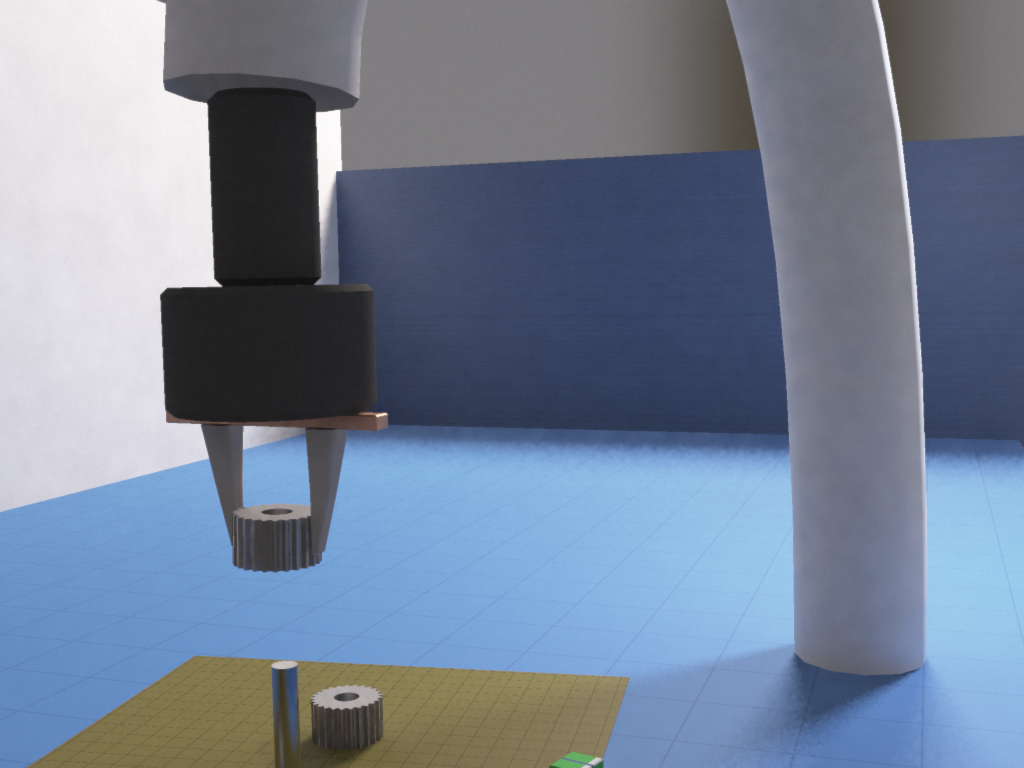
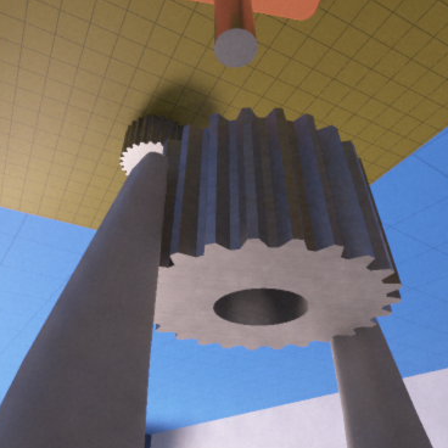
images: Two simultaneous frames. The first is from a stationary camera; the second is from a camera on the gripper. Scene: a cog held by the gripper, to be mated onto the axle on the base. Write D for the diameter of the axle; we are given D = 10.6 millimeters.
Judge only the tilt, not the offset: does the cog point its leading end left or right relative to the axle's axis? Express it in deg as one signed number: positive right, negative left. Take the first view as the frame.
-1
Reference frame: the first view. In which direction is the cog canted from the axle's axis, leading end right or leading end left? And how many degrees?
1° left
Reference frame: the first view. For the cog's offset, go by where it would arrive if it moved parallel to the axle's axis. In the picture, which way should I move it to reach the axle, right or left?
right
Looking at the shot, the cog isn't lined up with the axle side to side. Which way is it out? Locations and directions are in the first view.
Left
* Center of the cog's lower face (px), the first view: (277, 561)
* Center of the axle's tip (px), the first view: (284, 664)
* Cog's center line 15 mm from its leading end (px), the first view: (277, 525)
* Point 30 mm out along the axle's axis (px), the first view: (282, 593)
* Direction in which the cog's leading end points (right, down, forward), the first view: [-0.01, 1.00, 0.09]
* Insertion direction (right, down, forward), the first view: [0.02, 1.00, 0.09]
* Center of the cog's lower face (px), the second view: (253, 189)
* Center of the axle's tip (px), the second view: (235, 48)
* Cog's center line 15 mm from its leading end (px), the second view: (258, 270)
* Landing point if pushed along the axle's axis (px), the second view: (241, 50)
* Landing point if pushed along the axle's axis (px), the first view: (281, 664)
